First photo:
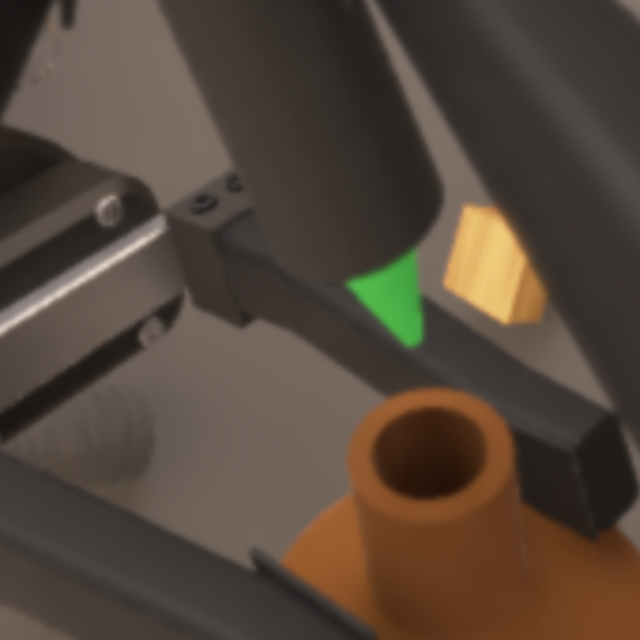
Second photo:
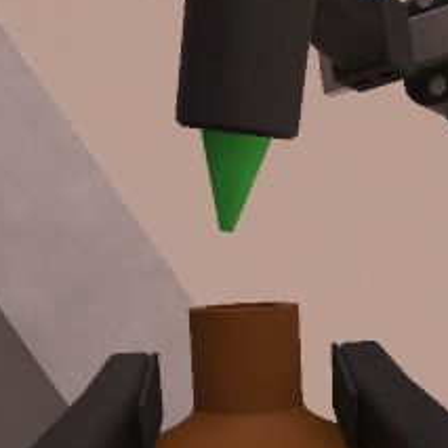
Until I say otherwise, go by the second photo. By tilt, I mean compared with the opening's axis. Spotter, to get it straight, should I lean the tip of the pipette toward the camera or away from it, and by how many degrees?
Toward the camera, 10°
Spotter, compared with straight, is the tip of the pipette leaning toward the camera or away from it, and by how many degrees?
Away from the camera, 10°
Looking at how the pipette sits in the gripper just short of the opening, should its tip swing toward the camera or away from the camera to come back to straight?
Its tip should swing 10° toward the camera.
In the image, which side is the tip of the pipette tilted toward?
Left
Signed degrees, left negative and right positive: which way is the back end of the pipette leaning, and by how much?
+9°
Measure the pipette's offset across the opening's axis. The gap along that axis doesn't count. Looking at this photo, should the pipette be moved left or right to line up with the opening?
It should be moved right.
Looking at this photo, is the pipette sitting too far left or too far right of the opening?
It's sitting too far left.
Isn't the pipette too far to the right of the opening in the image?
No
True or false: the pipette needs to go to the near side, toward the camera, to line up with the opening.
False
